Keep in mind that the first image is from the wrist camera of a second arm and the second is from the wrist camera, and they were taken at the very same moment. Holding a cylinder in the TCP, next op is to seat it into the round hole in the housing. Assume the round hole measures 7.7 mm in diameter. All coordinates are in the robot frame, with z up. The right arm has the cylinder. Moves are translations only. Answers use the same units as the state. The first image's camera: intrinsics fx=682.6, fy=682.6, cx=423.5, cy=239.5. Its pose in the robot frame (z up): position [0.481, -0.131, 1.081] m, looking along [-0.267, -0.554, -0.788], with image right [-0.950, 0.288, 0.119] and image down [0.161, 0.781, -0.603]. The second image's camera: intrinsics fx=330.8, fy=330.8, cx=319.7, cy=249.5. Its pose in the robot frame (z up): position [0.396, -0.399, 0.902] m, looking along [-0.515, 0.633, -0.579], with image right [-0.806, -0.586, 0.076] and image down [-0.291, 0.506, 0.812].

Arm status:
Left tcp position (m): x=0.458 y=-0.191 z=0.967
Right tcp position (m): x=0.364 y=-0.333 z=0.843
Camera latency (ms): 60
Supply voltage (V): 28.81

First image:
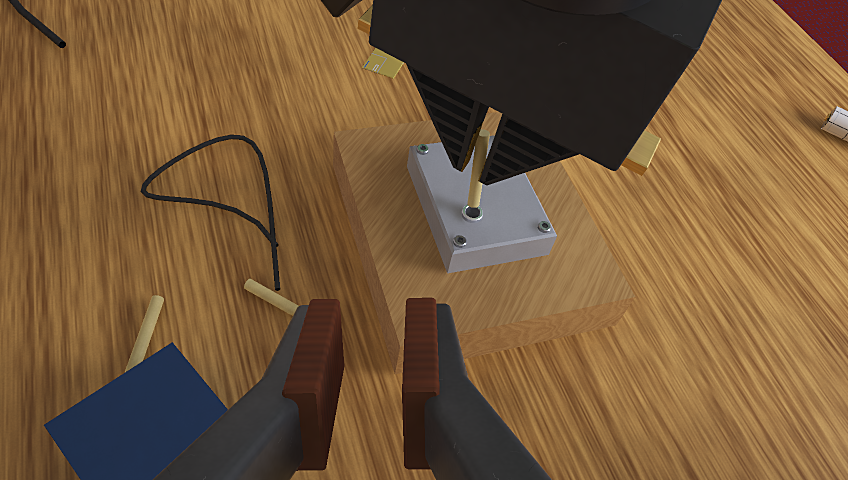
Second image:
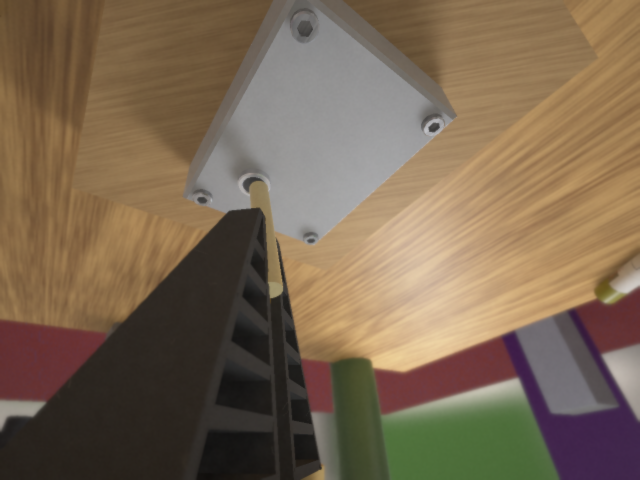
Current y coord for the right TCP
-0.333 m

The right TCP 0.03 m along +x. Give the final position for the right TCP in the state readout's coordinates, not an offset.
x=0.394 y=-0.333 z=0.843
